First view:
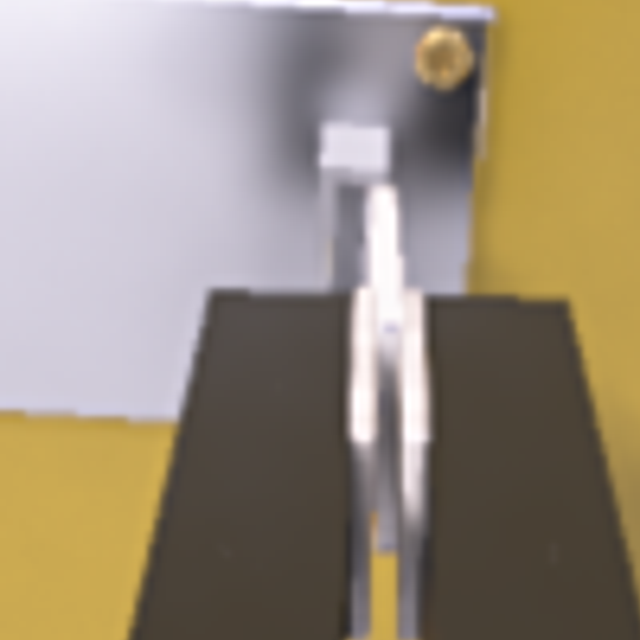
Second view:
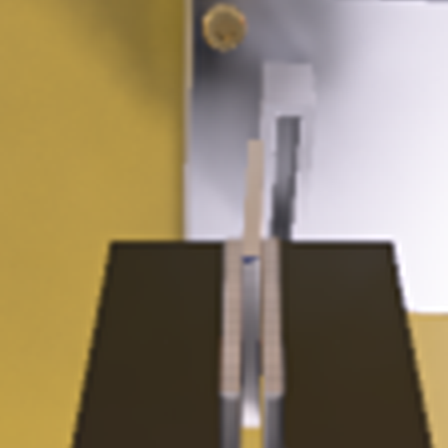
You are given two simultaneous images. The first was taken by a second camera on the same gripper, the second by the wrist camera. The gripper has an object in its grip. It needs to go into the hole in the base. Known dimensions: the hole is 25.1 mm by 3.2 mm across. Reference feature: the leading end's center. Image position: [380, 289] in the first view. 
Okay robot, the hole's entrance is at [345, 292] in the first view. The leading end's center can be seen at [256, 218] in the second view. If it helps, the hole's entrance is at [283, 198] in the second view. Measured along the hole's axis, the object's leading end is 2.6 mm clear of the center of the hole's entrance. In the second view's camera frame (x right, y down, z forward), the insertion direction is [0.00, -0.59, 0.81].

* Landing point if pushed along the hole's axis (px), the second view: [256, 208]
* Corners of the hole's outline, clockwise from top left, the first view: [337, 183], [367, 185], [352, 396], [323, 394]

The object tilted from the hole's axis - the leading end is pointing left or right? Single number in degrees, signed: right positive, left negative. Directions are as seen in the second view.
1.3
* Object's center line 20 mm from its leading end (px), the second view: [253, 292]
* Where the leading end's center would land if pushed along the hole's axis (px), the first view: [381, 279]
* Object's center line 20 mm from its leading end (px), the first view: [384, 380]

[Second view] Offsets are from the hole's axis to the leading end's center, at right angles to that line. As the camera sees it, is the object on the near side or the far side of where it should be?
the far side

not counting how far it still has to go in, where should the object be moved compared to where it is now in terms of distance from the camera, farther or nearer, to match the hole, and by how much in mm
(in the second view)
nearer, 1.5 mm
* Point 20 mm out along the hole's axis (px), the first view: [340, 374]
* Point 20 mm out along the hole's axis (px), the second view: [287, 276]
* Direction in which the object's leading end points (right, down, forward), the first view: [-0.02, -0.42, 0.91]

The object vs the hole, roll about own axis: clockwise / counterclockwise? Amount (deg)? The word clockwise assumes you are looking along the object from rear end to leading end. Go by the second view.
2.5° counterclockwise

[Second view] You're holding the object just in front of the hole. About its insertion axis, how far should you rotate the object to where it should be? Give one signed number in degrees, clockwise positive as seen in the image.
+2.5°

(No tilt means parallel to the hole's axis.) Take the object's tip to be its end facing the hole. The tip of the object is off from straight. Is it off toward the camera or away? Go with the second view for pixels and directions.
away

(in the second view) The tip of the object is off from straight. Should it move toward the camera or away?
toward
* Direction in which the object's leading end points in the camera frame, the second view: [0.02, -0.56, 0.83]

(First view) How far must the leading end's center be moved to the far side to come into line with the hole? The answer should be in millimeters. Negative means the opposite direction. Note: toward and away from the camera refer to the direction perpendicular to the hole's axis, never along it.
1.7

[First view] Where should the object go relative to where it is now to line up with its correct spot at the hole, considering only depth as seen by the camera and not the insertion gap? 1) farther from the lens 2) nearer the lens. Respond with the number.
1
